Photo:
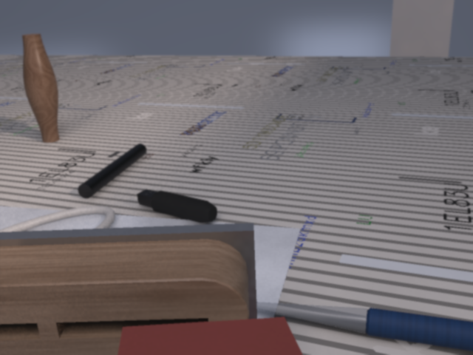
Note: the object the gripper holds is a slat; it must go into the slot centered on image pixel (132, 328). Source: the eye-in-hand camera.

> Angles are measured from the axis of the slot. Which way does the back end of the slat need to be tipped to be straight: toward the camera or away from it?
The back end needs to be tipped away from the camera.
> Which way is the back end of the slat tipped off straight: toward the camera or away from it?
The back end is tipped toward the camera.
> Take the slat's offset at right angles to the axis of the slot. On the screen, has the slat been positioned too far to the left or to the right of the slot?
It has been positioned too far to the right.
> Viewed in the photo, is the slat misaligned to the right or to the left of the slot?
Right
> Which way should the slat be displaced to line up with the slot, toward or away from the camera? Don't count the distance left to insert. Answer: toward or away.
away
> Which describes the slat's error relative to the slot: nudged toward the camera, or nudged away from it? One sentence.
It's nudged toward the camera.
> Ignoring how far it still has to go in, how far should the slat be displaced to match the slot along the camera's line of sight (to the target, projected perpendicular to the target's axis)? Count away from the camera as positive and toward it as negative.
+11 mm
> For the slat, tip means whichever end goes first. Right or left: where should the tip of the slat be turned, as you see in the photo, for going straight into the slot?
right
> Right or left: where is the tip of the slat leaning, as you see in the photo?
left
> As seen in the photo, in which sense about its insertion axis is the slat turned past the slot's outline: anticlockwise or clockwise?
clockwise
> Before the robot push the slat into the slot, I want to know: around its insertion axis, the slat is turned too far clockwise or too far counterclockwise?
Too far clockwise
